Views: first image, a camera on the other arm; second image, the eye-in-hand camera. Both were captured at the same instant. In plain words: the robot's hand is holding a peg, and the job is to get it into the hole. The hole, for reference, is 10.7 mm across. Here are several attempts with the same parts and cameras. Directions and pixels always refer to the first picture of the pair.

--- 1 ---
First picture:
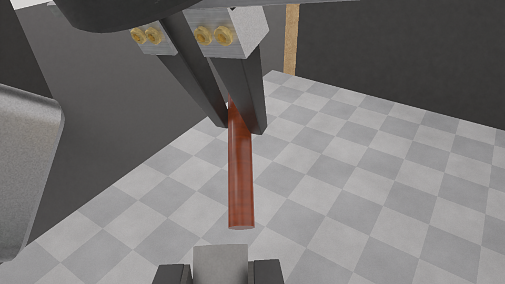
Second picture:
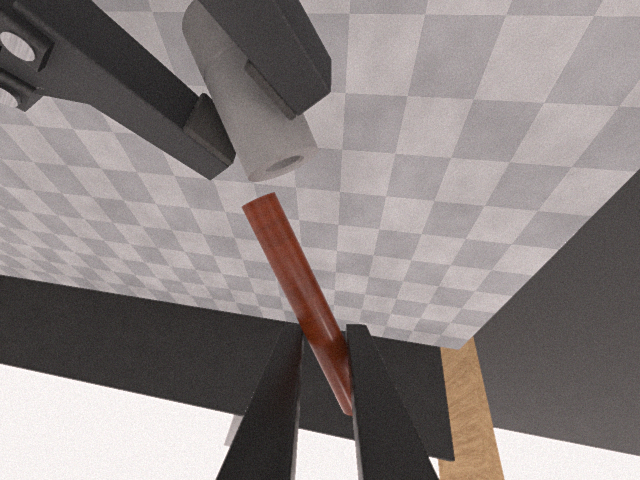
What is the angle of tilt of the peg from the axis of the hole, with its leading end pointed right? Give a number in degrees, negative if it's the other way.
-1
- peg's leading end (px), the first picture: (241, 227)
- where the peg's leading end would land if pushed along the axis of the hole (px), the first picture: (242, 243)

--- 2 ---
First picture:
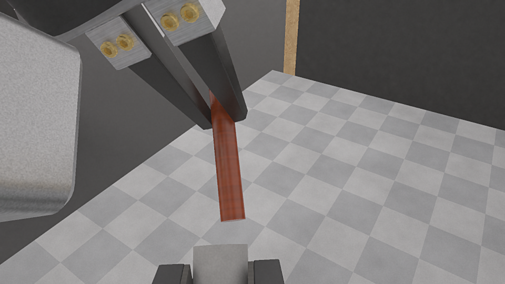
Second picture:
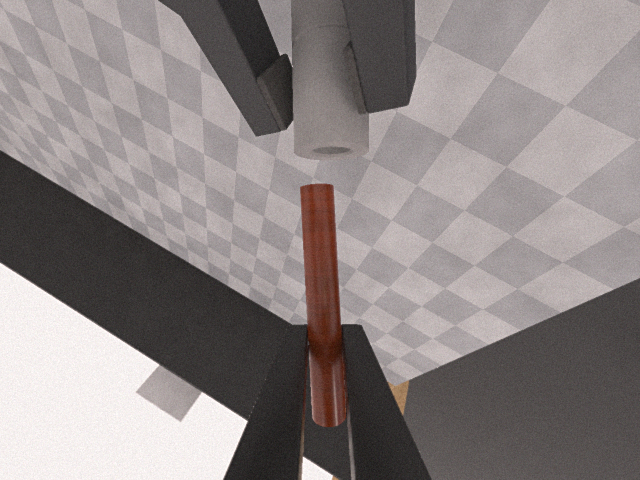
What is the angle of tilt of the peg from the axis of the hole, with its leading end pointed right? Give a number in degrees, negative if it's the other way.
4
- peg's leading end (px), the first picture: (233, 220)
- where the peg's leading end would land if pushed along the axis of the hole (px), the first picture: (233, 245)

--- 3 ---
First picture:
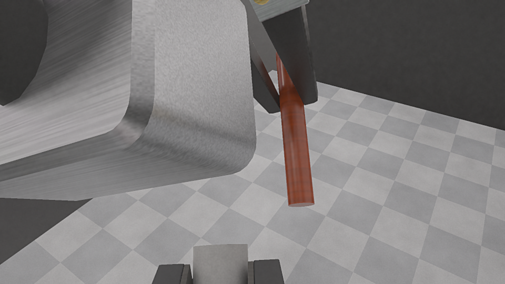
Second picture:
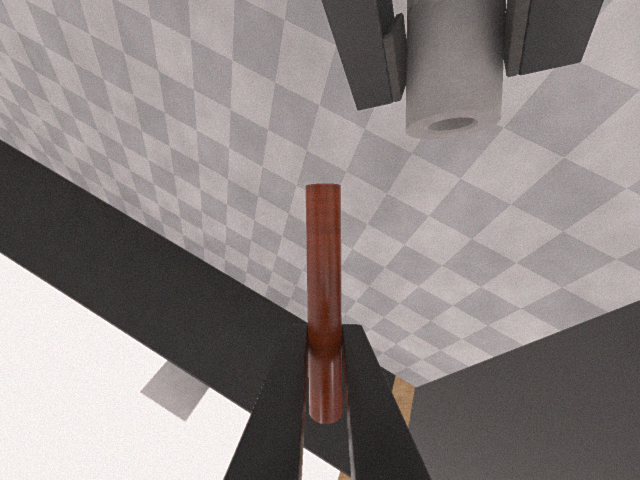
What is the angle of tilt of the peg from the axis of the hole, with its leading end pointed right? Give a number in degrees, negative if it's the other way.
0
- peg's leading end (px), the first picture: (301, 204)
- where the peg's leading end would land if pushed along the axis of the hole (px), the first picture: (304, 240)

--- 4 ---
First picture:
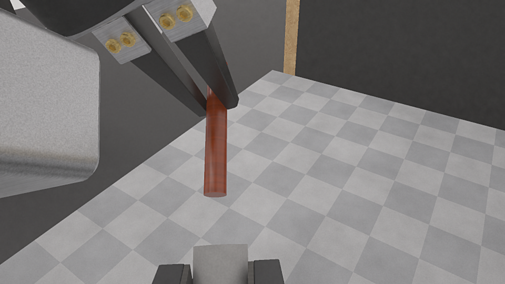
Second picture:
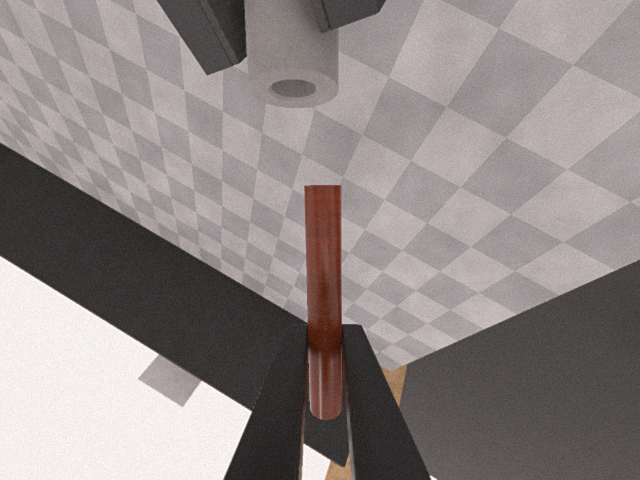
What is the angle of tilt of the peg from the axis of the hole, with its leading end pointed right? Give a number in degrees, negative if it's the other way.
-2
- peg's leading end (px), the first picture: (215, 194)
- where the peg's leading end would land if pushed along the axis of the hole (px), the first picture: (215, 246)

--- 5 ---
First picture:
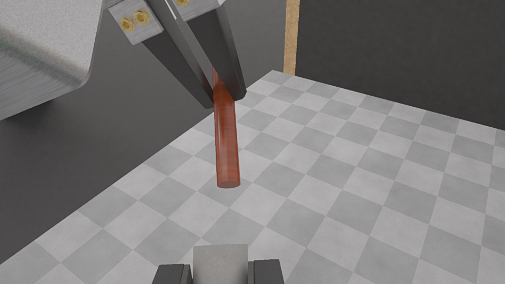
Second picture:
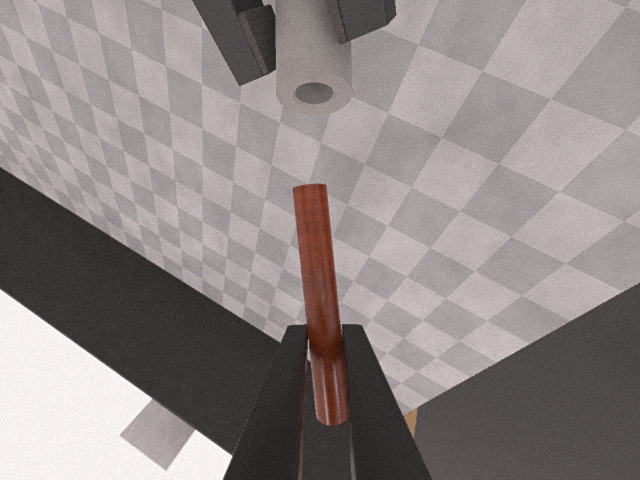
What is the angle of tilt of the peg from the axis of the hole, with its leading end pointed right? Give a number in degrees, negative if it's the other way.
2
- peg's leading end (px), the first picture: (228, 184)
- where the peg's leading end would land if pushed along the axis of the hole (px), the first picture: (230, 245)
